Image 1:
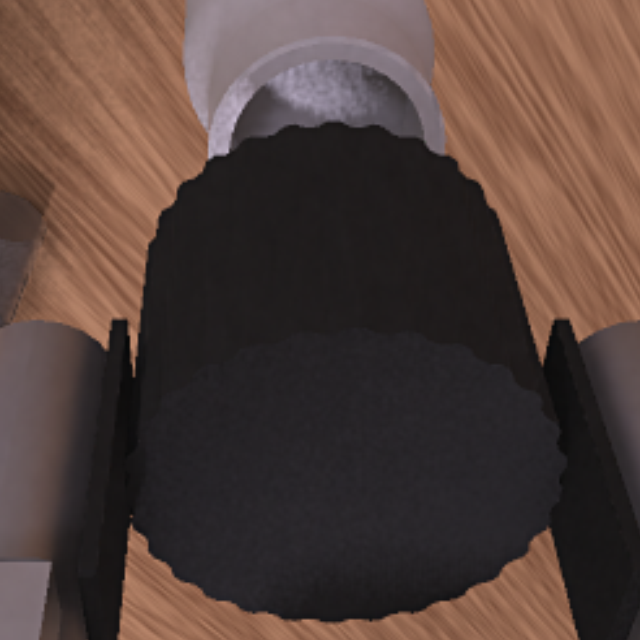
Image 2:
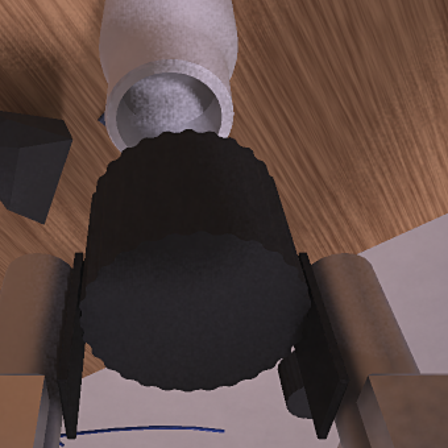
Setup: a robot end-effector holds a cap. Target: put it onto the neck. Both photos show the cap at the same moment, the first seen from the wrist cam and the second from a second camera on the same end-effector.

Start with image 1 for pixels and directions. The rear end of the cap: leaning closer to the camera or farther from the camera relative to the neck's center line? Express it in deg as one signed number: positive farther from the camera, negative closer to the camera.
6
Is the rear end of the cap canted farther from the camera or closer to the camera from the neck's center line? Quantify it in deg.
6 degrees farther
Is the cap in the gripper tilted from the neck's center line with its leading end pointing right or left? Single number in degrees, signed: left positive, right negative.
-3
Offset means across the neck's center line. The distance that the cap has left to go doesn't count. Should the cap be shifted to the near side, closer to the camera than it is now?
No
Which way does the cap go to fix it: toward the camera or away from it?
Away from the camera, 1.0 mm.
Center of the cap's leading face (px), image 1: [324, 278]
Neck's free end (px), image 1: [327, 154]
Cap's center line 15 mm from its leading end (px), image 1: [334, 387]
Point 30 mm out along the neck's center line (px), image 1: [353, 291]
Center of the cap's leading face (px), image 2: [183, 213]
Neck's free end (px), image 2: [168, 120]
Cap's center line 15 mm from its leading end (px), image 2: [188, 268]
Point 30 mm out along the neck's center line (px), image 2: [169, 217]
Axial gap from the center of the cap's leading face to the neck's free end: 28.5 mm
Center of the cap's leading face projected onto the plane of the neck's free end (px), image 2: [180, 123]
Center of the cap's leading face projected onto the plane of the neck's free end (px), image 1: [304, 151]
